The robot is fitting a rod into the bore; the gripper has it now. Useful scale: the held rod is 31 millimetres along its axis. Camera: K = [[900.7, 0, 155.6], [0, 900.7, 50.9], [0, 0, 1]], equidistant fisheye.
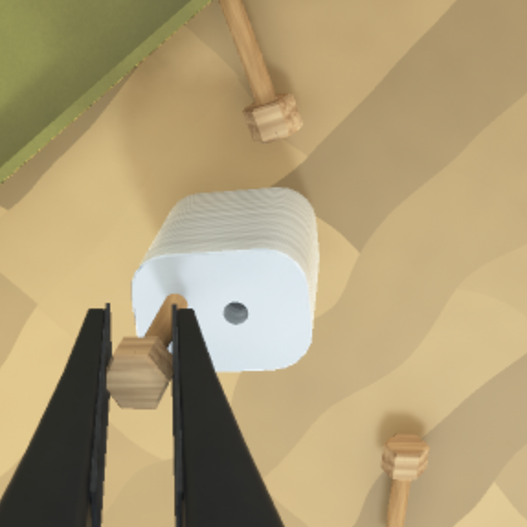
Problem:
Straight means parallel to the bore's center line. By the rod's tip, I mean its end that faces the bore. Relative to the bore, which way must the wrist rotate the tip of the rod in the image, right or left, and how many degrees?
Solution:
Left, 1.7 degrees
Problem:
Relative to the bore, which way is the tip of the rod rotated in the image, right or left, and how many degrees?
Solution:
Right, 1.7 degrees
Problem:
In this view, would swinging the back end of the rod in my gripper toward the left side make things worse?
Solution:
Yes
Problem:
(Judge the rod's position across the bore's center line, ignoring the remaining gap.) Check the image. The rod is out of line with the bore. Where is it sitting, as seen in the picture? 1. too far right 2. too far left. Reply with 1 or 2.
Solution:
2
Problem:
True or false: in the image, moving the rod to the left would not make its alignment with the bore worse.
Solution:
False
